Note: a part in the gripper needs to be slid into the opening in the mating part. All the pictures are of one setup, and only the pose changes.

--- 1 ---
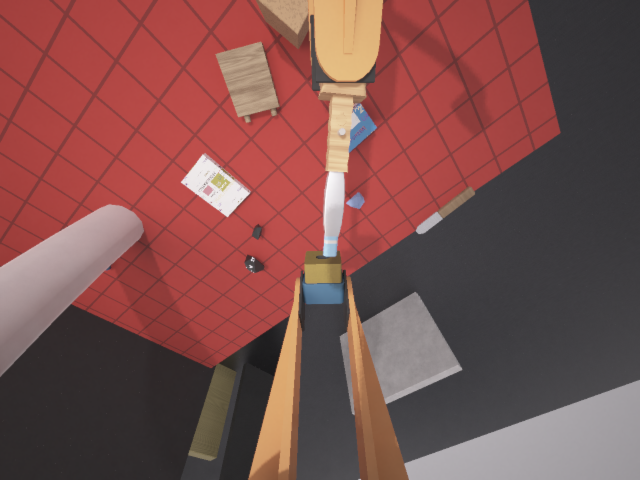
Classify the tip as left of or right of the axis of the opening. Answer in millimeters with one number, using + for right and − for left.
4
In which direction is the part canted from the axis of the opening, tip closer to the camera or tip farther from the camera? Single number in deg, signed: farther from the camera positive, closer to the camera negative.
-5
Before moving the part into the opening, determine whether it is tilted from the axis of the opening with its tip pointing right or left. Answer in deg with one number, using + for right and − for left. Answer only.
-4
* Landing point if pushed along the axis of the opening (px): [329, 264]
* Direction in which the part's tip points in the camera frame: [-0.06, 0.95, 0.30]

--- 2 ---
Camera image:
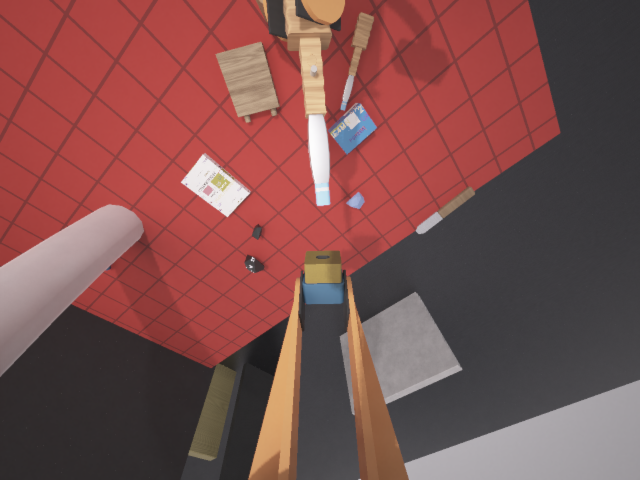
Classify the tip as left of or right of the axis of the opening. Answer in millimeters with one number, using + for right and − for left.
1
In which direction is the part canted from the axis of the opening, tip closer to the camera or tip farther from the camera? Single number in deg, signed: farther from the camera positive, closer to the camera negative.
-10
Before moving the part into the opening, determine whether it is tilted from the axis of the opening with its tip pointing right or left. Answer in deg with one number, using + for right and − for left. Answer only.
4
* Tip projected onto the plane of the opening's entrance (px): [324, 258]
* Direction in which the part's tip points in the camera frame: [0.09, 0.97, 0.21]

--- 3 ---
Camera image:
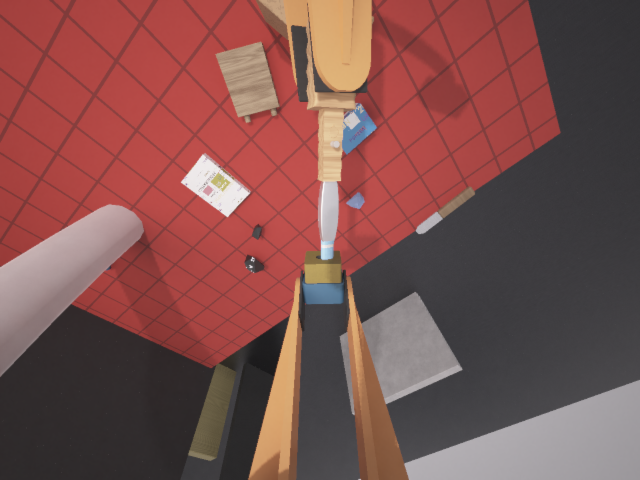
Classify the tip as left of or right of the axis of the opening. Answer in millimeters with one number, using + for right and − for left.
2
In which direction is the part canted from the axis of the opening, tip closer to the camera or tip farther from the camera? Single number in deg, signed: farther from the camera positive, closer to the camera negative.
0
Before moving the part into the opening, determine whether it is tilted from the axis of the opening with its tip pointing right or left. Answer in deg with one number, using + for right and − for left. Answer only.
-2
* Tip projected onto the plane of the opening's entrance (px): [327, 259]
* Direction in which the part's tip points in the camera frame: [-0.01, 0.92, 0.38]

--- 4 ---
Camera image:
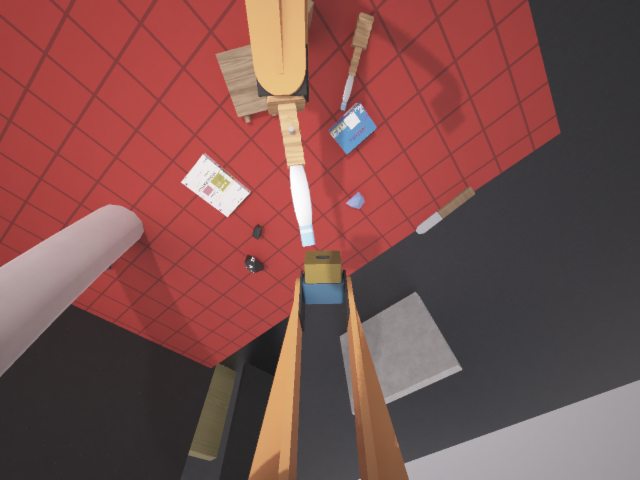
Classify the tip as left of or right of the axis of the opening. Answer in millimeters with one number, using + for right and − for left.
-7
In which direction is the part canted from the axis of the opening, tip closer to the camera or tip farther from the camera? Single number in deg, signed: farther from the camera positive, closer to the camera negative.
-18
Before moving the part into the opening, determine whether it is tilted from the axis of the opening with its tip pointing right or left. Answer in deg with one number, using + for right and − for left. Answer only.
7
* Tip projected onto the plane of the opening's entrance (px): [309, 260]
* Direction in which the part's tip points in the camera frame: [0.16, 0.98, 0.08]

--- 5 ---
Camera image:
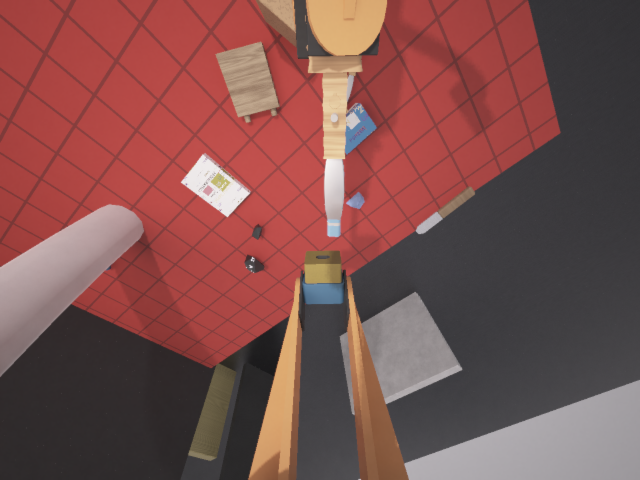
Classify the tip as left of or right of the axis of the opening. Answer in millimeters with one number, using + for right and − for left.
6
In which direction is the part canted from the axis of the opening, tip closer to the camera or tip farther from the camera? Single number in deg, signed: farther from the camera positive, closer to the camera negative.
13
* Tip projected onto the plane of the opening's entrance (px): [333, 257]
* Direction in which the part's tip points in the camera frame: [0.02, 0.81, 0.58]

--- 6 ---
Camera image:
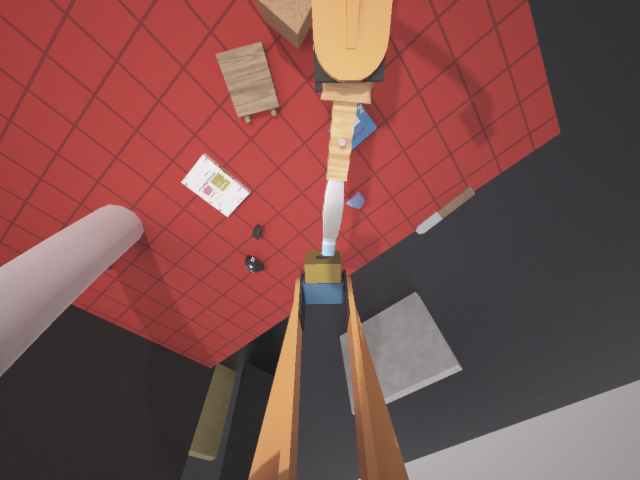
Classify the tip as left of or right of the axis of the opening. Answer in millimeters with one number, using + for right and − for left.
3
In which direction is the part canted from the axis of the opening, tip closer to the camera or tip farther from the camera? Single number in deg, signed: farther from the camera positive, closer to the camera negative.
8
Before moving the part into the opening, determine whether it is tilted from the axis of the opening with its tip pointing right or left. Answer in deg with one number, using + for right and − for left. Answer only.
-6
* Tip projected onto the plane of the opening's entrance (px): [327, 259]
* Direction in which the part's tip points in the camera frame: [-0.08, 0.86, 0.50]

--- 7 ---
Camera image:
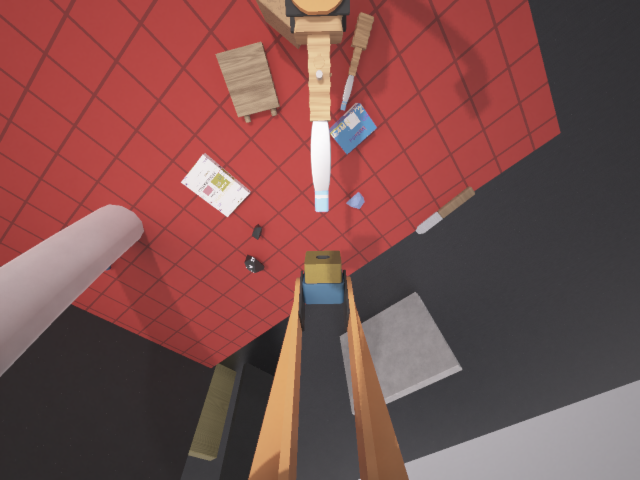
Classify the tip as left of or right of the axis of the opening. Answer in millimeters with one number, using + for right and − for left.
0
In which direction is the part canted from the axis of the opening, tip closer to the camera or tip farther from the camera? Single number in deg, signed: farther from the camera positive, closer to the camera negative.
0
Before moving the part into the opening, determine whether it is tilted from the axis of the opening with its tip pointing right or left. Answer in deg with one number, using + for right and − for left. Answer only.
0
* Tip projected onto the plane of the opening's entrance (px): [322, 257]
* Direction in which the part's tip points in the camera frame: [0.02, 0.92, 0.38]

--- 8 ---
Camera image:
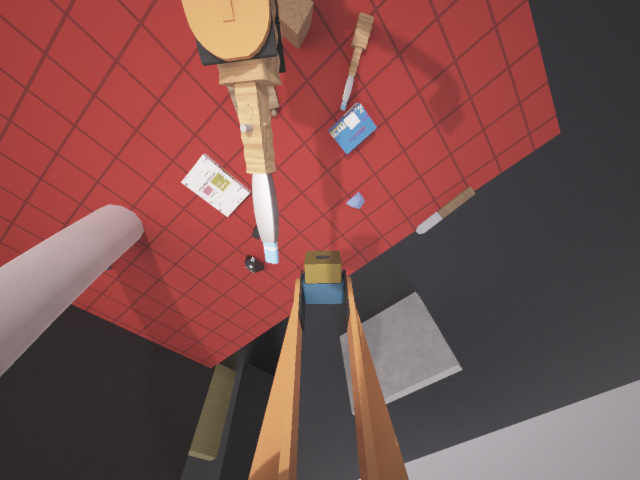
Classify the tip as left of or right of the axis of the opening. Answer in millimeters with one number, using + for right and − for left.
-25
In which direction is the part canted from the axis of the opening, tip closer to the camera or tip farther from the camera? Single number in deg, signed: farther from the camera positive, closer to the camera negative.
3
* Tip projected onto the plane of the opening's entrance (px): [274, 274]
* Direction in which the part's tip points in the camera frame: [0.02, 0.91, 0.42]
